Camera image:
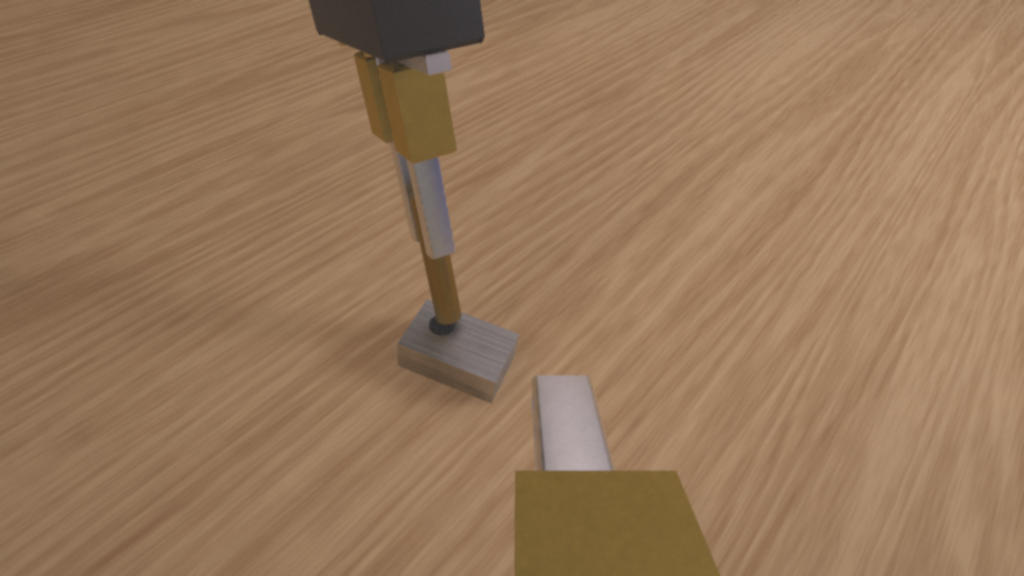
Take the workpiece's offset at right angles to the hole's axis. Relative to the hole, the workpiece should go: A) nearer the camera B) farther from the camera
A
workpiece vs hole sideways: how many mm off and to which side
3.1 mm, right
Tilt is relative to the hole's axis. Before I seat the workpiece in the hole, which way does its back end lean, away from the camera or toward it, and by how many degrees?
Away from the camera, by 17 degrees.
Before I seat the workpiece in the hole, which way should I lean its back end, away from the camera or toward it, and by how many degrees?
Toward the camera, by 17 degrees.
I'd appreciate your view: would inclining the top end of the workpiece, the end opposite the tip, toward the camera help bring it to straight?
Yes
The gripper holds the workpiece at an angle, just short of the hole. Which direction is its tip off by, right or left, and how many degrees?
Right, 13 degrees
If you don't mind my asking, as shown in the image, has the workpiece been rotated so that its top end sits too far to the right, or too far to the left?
Its top end sits 13° too far to the left.
